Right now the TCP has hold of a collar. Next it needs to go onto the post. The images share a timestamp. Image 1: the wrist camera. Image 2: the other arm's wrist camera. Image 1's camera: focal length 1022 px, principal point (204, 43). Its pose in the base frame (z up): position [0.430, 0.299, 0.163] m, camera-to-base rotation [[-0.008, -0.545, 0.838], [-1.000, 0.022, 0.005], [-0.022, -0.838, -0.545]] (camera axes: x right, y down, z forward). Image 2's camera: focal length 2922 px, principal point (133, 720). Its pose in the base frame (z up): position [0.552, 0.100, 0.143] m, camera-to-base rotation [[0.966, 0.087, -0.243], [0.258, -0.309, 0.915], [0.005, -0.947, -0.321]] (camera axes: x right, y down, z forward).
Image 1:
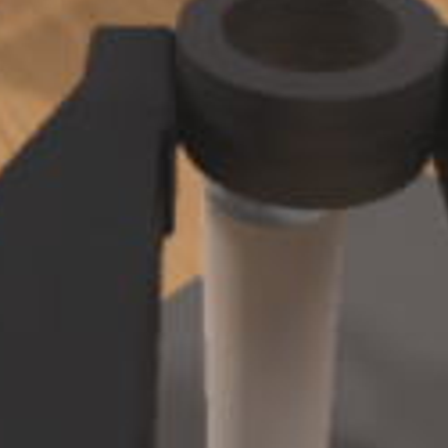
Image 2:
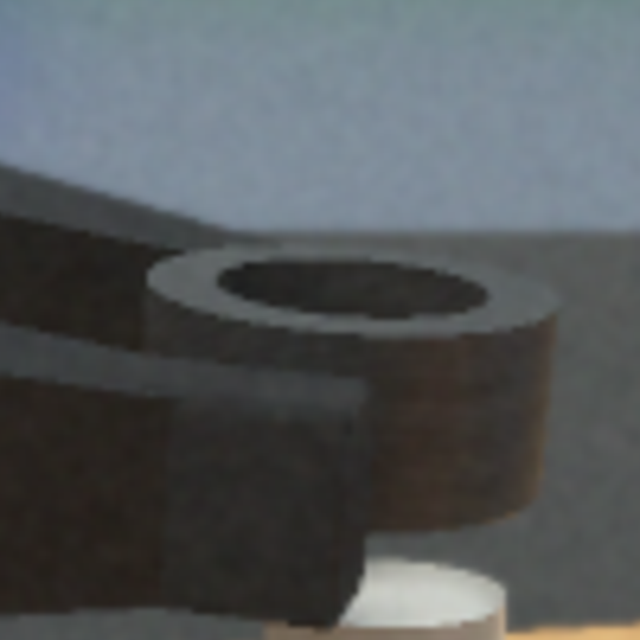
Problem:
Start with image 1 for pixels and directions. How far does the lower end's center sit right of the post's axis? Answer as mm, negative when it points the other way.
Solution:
3.3

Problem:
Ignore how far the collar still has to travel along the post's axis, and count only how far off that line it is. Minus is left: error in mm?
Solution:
3.3 mm

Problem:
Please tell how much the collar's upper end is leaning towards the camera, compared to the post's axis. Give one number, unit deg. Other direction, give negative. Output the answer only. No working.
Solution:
-3

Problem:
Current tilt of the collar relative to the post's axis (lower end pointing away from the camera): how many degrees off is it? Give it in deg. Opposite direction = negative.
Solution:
-3

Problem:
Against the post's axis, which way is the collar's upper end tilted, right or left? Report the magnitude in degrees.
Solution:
Right, 1°

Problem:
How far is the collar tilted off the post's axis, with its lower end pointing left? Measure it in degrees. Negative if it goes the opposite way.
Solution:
1

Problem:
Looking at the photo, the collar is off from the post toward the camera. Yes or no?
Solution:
Yes

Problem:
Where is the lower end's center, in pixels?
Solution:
(304, 130)

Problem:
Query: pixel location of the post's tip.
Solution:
(272, 176)

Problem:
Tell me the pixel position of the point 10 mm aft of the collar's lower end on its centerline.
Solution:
(309, 49)

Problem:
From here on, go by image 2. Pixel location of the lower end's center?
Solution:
(338, 476)

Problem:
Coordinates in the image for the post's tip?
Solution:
(386, 592)

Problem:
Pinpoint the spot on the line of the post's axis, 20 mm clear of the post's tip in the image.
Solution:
(396, 305)

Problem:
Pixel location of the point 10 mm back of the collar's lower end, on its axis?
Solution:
(349, 330)

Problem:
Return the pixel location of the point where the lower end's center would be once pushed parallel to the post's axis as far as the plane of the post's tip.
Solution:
(334, 601)

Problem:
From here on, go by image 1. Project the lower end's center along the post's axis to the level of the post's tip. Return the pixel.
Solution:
(301, 193)

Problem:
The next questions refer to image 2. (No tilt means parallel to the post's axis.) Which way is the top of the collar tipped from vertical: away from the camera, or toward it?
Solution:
toward

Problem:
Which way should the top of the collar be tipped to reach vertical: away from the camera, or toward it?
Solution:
away

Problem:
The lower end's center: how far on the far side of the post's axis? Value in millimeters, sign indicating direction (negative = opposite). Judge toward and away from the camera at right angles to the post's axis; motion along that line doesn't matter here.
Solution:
-2.5

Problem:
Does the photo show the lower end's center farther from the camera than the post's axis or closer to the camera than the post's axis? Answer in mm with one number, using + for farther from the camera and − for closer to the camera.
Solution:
-2.5
